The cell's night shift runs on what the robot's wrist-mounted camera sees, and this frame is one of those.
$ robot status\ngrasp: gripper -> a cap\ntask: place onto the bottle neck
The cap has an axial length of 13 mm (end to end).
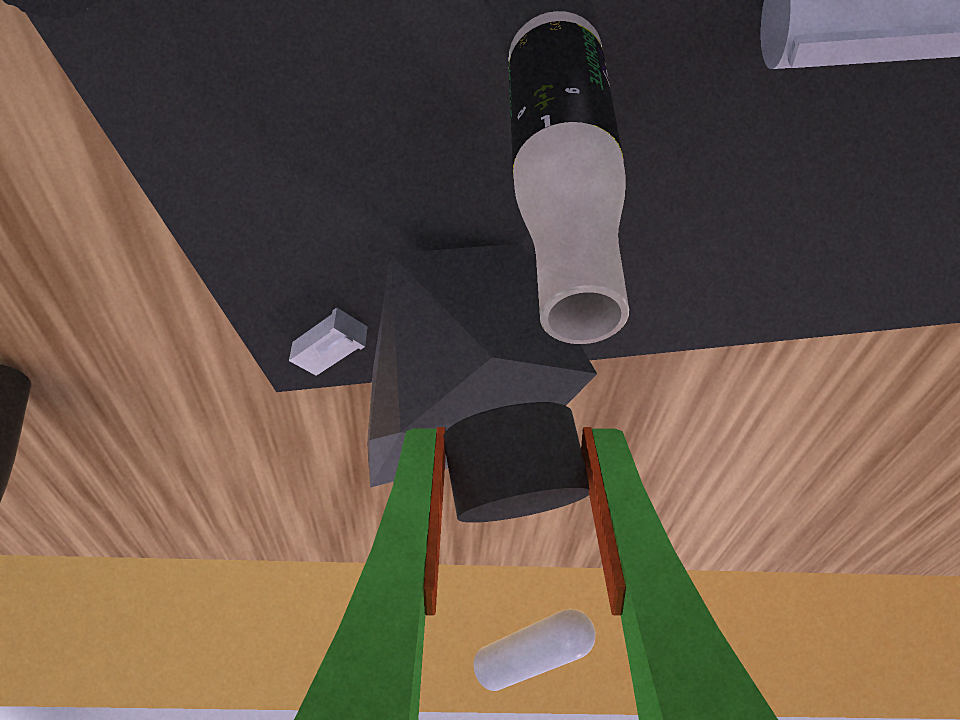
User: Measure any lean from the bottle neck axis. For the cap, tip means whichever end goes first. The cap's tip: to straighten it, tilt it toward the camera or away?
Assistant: Away, by 18°.
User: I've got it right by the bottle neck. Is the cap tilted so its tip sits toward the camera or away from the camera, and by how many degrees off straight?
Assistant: Tip toward the camera, 18°
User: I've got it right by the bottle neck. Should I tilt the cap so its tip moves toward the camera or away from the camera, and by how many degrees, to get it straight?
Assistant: Tip away from the camera, 18°
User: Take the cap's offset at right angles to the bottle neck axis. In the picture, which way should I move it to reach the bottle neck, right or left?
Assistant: right
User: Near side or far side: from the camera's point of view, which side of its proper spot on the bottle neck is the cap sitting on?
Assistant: Far side
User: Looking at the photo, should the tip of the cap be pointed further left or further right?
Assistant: It should be pointed further right.
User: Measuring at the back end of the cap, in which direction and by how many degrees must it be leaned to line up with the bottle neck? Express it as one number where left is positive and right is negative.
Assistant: +9°
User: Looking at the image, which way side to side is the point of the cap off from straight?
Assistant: Left
